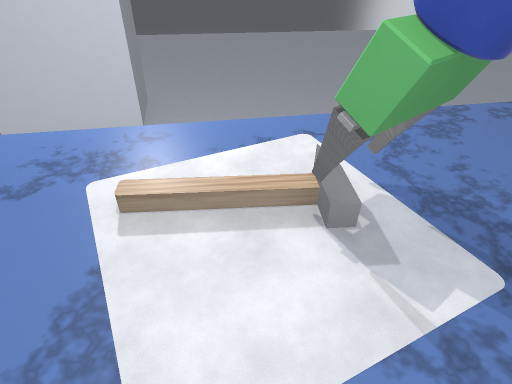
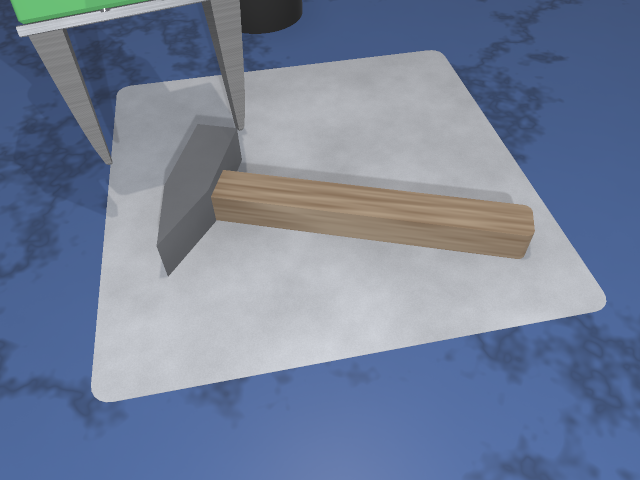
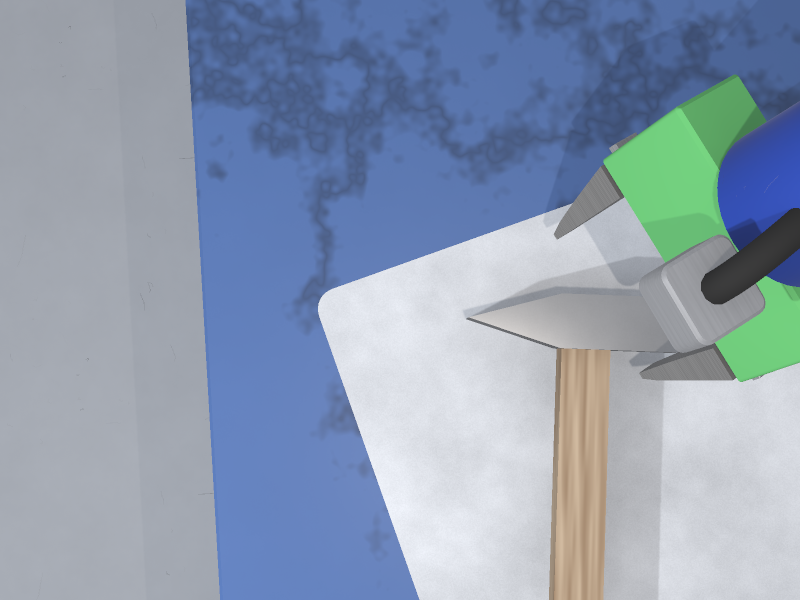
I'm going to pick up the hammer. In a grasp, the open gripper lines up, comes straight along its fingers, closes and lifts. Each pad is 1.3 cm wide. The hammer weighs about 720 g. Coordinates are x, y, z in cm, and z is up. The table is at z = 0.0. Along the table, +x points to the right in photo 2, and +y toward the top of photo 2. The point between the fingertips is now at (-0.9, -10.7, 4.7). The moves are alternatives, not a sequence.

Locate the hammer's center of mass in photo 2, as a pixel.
(216, 187)

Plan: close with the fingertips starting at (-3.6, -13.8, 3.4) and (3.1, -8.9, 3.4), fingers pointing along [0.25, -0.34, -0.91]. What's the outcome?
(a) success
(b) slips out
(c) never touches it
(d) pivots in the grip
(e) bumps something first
c

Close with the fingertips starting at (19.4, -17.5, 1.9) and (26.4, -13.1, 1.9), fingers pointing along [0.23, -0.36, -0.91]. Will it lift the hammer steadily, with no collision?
No

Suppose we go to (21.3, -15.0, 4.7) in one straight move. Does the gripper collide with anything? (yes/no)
no

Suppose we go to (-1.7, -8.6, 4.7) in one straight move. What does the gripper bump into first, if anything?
Nothing

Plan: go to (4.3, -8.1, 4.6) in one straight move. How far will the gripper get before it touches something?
All the way
